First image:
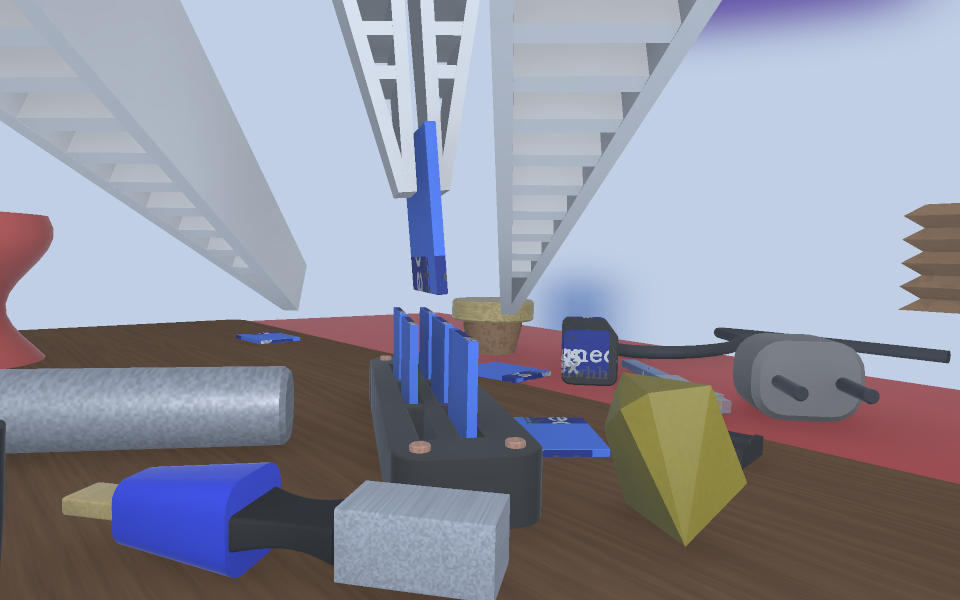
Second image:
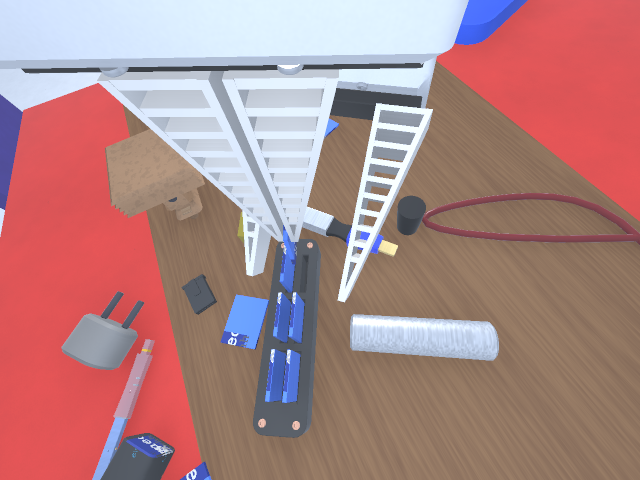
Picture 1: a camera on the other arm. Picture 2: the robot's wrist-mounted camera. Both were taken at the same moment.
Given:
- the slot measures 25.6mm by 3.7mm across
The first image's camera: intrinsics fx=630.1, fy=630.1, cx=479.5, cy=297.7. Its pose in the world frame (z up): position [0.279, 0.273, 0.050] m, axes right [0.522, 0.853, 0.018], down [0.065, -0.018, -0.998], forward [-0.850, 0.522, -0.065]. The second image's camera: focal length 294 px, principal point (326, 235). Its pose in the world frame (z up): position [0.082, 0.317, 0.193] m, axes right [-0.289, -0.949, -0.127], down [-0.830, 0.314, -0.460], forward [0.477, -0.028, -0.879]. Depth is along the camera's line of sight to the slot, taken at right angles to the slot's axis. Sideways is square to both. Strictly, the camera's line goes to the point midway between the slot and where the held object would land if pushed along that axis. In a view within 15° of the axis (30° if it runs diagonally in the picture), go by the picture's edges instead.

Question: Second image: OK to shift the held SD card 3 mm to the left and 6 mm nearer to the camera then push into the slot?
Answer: Not yet. Tilt the held SD card's tail end 4° to the left and 3° further from the camera, pivoting on its bottom. Turn it 5° clockwise, as seen from its tail end. Then make that move, and guide it straight in.
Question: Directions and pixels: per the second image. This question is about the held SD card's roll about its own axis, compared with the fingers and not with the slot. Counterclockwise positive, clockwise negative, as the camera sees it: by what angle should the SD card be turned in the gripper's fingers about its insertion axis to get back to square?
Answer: -4°
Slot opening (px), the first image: (422, 421)
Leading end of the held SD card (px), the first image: (429, 292)
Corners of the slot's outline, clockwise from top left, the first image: (408, 408), (423, 407), (439, 438), (420, 439)
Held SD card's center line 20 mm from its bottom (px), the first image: (422, 193)
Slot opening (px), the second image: (303, 273)
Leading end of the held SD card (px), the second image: (294, 245)
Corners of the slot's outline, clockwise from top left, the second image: (302, 255), (308, 255), (305, 292), (299, 292)
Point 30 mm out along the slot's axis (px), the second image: (293, 254)
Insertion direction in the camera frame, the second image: [0.13, 0.46, 0.88]
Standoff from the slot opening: 29 mm
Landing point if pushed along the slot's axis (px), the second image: (304, 263)
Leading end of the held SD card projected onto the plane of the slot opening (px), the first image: (427, 430)
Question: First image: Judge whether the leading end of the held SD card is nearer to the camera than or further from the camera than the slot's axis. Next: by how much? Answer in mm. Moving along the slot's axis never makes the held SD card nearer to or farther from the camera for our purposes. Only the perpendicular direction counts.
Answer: 7 mm nearer
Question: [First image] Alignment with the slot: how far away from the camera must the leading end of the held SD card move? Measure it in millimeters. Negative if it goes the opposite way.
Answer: 7
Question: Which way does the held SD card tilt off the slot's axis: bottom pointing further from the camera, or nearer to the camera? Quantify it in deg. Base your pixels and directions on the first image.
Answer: 0°
